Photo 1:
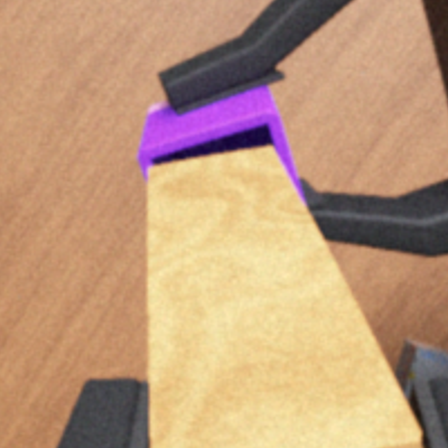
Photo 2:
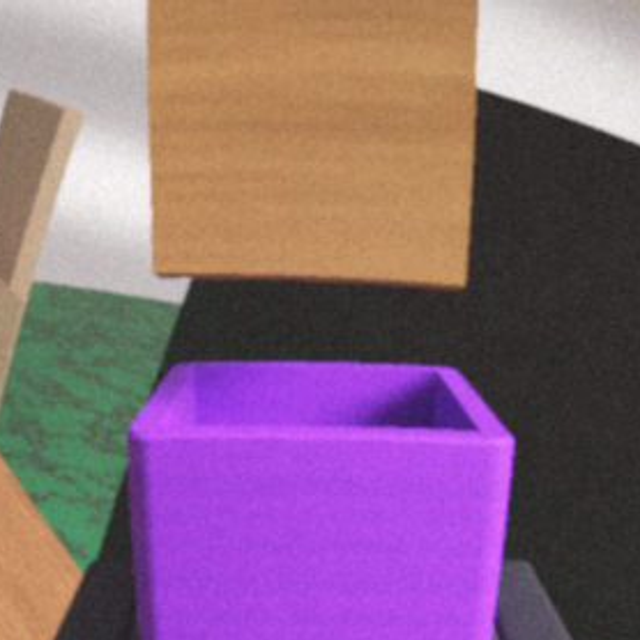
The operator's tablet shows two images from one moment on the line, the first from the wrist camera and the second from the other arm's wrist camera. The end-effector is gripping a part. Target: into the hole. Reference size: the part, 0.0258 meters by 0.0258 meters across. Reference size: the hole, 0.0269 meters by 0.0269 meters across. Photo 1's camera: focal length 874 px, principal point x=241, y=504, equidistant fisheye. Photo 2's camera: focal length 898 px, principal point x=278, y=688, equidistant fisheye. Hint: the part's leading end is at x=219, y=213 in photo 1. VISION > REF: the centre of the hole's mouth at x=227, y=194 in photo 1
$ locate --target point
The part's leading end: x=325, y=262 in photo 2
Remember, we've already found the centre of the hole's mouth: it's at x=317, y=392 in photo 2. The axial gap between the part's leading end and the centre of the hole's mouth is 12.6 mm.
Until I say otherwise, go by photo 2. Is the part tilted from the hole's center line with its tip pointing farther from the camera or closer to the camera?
farther

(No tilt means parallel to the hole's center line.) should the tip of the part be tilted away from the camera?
no

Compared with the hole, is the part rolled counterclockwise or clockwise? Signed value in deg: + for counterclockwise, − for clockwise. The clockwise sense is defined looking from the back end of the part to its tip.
-8

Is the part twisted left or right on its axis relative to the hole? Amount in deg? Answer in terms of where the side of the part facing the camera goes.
left, 8°

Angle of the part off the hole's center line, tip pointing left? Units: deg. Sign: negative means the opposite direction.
0

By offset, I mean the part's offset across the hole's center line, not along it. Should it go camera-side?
Yes.

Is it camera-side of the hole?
No.
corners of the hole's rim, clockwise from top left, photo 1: x=149, y=158, x=268, y=122, x=300, y=231, x=188, y=263
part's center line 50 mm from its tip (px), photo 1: x=243, y=311
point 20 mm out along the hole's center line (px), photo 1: x=230, y=225
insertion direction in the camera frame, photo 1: [-0.05, -0.62, 0.78]
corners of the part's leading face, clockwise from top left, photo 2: x=160, y=278, x=226, y=246, x=455, y=256, x=458, y=290
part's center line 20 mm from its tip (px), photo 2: x=328, y=58
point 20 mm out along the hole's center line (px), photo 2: x=321, y=186
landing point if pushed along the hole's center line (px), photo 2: x=322, y=388
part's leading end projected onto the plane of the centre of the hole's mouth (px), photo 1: x=218, y=195
